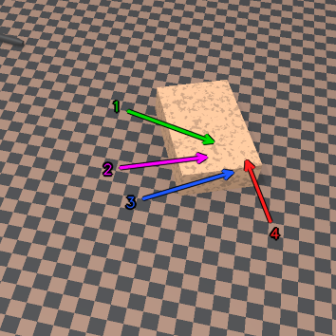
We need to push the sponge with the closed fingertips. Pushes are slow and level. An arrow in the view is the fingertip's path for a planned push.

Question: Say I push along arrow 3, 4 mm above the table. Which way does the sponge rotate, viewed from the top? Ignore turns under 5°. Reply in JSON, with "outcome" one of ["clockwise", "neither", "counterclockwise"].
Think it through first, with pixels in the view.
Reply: The push goes from (143, 198) to (231, 172).
In the view, it goes mostly right.
The center of mass is at (204, 134). Projected to the push's height, it's at (202, 142).
The push's line passes below the center of mass.
Pushing right, below the center of mass, turns it counterclockwise.
Answer: {"outcome": "counterclockwise"}
